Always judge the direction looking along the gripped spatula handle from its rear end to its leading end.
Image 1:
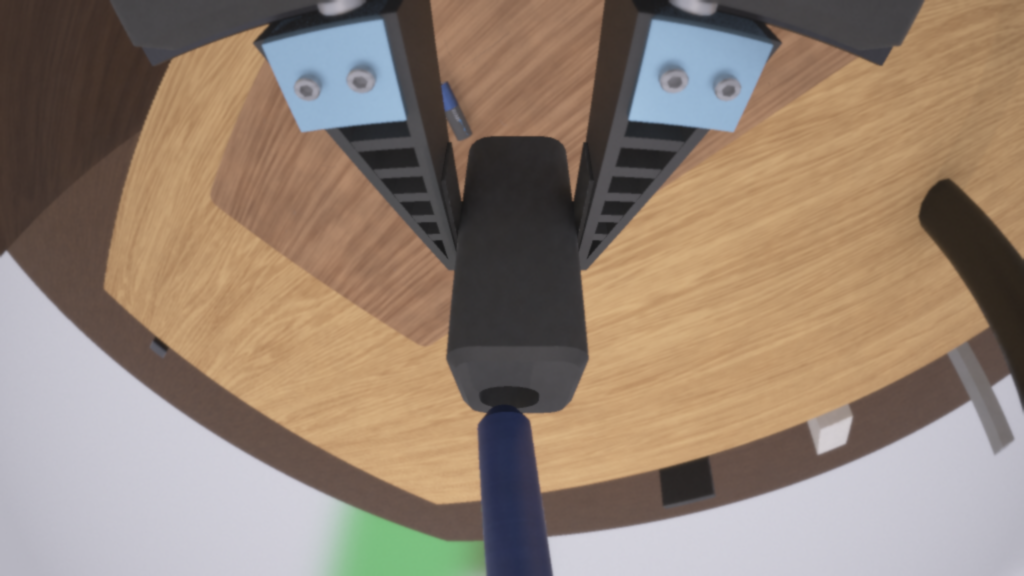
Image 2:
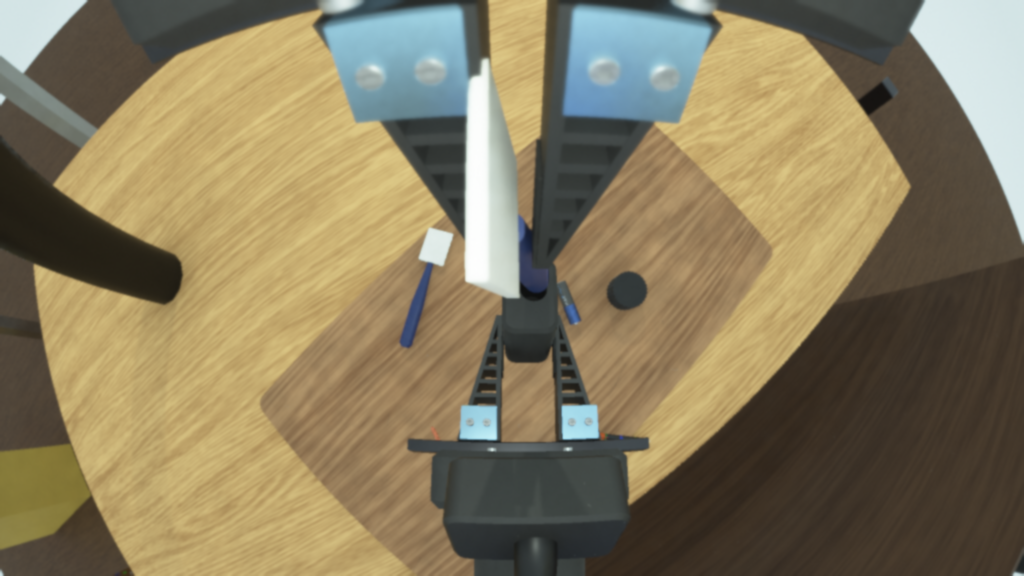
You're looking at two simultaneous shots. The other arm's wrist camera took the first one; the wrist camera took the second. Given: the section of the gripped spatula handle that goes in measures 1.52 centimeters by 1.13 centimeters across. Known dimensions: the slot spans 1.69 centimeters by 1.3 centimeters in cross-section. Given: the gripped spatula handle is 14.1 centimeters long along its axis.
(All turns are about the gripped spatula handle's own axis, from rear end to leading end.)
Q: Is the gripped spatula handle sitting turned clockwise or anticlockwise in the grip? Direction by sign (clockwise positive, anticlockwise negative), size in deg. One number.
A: -1.0
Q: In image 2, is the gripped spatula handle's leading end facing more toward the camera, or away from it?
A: Away
